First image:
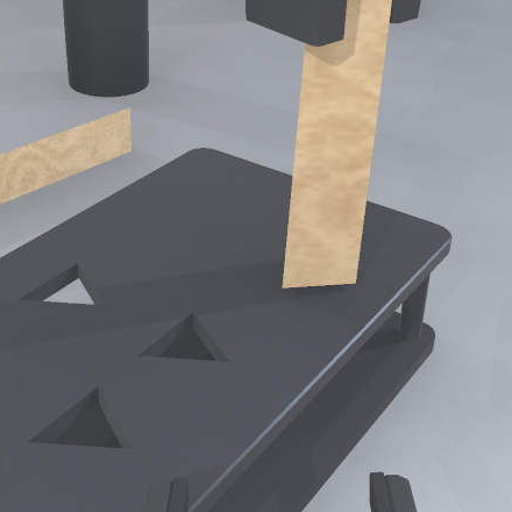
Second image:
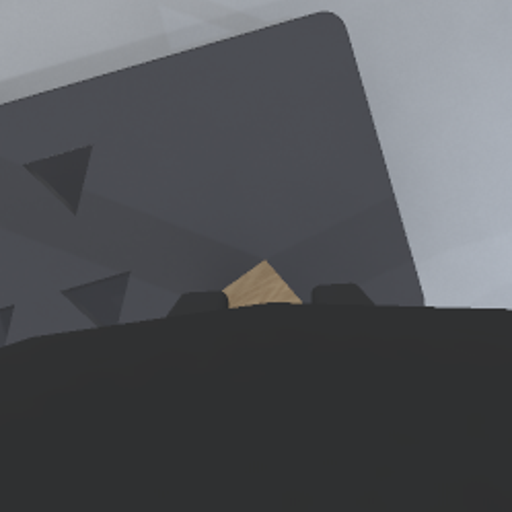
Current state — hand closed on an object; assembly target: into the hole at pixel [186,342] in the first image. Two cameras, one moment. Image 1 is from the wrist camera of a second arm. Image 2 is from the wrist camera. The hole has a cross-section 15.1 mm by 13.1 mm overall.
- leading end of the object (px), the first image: (312, 275)
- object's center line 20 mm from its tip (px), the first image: (323, 176)
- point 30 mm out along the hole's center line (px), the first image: (187, 185)
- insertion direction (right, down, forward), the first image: [-0.06, 0.86, 0.50]
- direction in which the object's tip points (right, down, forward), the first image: [-0.09, 0.92, 0.39]
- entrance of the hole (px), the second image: (101, 301)
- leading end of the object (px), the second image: (247, 296)
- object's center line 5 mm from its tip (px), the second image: (250, 301)
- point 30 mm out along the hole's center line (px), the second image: (65, 344)
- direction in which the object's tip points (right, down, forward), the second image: [-0.11, 0.05, 0.99]
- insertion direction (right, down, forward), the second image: [-0.01, -0.02, 1.00]
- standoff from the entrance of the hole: 1.0 mm
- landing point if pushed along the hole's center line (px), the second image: (248, 295)
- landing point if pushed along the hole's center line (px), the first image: (312, 280)

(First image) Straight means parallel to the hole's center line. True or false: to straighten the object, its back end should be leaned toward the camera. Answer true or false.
true

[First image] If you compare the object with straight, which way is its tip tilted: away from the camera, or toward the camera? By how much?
Toward the camera, 7 degrees

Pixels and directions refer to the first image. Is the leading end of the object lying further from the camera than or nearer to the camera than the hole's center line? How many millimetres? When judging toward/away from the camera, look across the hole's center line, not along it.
20.8 mm further

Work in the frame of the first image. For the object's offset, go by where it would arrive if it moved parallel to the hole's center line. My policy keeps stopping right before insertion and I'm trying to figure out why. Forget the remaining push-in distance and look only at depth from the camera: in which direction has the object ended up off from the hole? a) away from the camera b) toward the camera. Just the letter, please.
a

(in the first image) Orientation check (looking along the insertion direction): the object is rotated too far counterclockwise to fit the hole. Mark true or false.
True

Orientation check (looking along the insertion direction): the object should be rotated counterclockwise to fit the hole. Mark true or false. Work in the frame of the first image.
False

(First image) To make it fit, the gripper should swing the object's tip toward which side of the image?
Right

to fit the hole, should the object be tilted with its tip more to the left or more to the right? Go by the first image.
right
